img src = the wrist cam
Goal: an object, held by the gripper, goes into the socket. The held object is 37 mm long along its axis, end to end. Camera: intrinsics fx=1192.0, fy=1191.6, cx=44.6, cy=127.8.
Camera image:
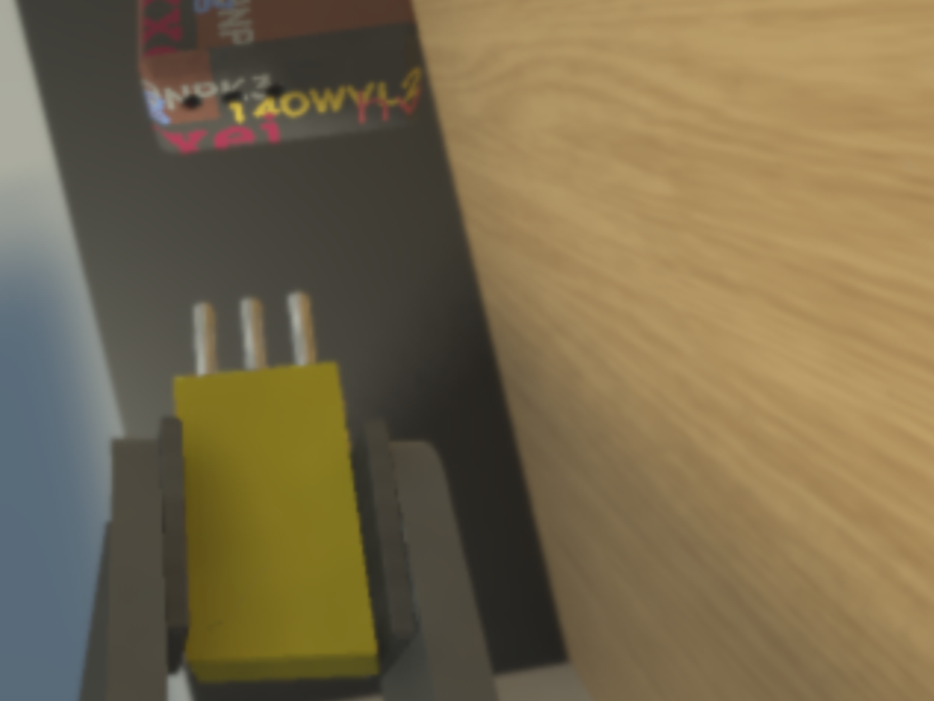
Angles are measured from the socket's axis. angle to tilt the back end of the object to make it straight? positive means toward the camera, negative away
+2°
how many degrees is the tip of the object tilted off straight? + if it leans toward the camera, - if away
+2°
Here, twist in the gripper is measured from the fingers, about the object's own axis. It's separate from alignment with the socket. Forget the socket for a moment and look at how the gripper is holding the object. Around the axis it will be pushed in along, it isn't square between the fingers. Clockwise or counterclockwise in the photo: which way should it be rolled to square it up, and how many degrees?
clockwise, 13 degrees
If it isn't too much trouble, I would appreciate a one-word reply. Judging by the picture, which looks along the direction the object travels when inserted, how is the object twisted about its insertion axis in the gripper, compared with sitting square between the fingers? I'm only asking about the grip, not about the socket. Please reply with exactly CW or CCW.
CCW
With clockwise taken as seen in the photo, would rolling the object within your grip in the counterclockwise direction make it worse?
Yes
